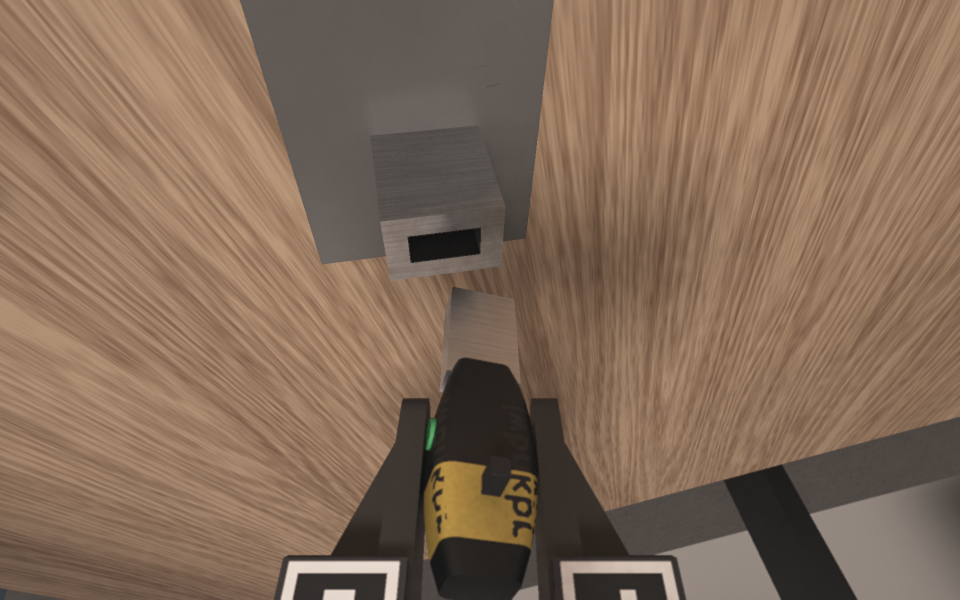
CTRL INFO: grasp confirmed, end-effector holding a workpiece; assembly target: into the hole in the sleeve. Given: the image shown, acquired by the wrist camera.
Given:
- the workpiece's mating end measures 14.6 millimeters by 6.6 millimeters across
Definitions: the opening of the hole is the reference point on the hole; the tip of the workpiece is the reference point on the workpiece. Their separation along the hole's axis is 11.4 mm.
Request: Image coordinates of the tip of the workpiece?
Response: (479, 302)

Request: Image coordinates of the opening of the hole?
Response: (445, 245)

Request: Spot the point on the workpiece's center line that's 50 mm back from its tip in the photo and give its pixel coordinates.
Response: (479, 508)

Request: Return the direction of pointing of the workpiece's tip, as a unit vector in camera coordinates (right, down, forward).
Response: [0.00, -0.65, 0.76]

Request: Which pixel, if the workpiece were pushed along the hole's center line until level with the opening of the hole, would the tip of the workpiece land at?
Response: (470, 266)

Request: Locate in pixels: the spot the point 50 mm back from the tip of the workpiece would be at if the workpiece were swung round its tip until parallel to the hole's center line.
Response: (535, 525)

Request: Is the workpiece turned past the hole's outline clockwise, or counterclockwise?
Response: clockwise

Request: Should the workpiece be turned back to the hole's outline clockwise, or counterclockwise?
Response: counterclockwise

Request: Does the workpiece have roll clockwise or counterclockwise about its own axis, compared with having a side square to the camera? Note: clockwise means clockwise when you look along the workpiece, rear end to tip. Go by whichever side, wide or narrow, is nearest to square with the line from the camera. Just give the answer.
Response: clockwise

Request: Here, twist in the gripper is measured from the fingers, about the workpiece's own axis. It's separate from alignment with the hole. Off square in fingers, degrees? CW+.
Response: +15.0°

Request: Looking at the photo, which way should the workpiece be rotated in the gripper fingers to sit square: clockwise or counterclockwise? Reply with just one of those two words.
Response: counterclockwise

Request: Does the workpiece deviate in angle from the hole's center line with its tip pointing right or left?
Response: right

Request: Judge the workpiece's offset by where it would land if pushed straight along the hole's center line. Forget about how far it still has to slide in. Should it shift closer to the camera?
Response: Yes

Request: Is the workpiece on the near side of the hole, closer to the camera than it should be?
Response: No

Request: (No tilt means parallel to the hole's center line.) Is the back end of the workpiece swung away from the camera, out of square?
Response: No

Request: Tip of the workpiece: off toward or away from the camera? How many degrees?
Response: Away, 12.1°

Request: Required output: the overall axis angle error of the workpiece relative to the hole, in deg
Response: 15.3°
